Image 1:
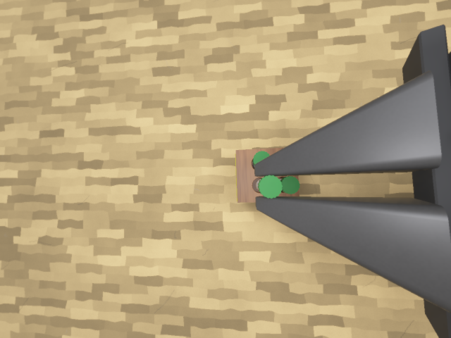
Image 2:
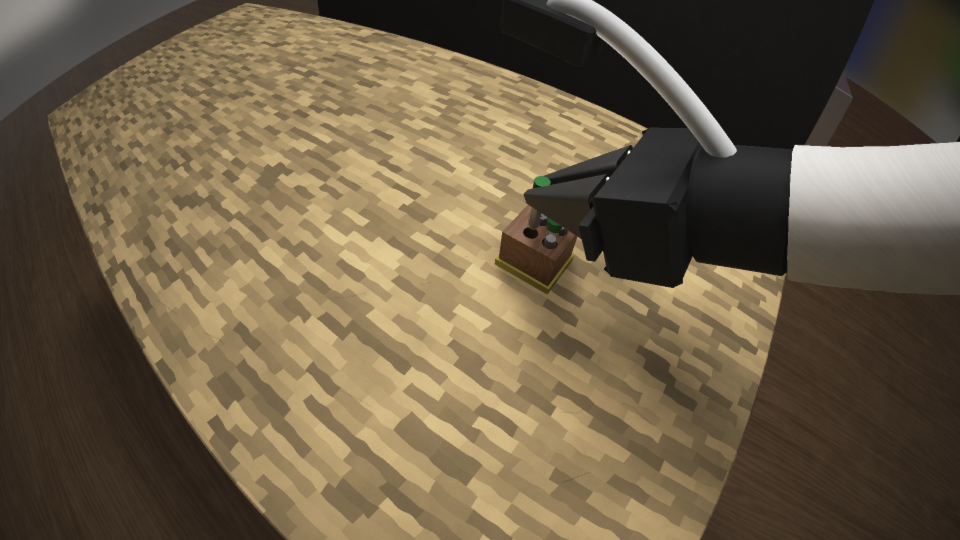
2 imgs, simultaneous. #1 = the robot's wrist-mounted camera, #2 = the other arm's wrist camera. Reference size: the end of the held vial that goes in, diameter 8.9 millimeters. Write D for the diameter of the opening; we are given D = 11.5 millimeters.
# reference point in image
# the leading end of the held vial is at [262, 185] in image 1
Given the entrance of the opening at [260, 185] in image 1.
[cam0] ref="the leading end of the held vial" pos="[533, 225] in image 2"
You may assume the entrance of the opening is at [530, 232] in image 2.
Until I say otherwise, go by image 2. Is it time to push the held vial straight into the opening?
Yes. It's lined up and straight, so push it straight in.
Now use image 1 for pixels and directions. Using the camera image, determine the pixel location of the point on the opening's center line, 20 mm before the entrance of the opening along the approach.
[262, 185]
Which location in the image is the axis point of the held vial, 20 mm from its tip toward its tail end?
[265, 185]
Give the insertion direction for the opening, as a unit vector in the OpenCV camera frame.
[0.10, 0.07, 0.99]
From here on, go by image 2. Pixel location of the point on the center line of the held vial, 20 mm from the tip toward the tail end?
[537, 206]
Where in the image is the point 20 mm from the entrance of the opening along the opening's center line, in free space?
[534, 213]
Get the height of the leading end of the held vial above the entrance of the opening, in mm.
7.9 mm
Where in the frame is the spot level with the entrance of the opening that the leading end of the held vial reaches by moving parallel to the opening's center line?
[531, 233]
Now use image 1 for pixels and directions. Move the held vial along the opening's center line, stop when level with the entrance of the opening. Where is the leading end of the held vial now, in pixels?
[261, 185]
